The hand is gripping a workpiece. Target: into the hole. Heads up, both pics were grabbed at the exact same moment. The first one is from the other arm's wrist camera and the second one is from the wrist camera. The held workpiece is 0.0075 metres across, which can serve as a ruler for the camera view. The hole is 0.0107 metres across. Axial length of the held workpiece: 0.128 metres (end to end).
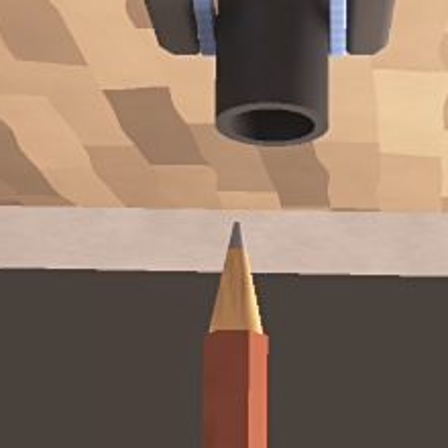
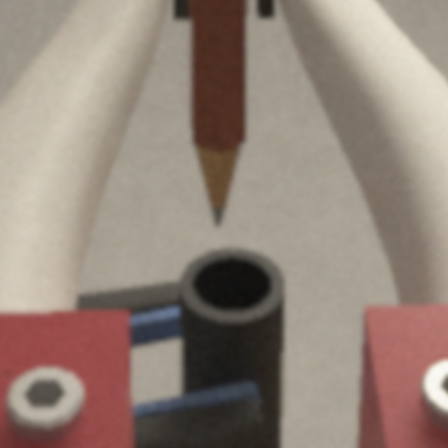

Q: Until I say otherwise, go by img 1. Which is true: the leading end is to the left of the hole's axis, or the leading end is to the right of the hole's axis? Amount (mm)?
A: 4.1 mm left

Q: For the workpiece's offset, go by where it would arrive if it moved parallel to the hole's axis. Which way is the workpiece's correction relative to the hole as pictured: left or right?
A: Right

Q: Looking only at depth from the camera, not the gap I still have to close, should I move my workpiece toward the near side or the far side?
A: Toward the far side.

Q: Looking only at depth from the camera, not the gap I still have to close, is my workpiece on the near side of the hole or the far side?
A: It's on the near side.
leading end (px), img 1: x=237, y=222
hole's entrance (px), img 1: x=271, y=125
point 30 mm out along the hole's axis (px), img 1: x=269, y=364
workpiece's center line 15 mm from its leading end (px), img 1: x=235, y=345
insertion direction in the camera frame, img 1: [0.00, -0.98, 0.17]
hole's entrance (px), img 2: x=232, y=283
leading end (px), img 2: x=218, y=224
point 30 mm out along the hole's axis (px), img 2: x=233, y=95
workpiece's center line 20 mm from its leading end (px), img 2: x=218, y=92
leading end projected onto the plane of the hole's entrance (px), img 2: x=218, y=305
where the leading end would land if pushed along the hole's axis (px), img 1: x=238, y=118

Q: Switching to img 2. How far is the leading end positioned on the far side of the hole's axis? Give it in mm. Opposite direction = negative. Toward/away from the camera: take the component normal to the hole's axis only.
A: -4.1

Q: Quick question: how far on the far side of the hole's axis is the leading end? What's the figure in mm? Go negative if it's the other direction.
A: -4.1
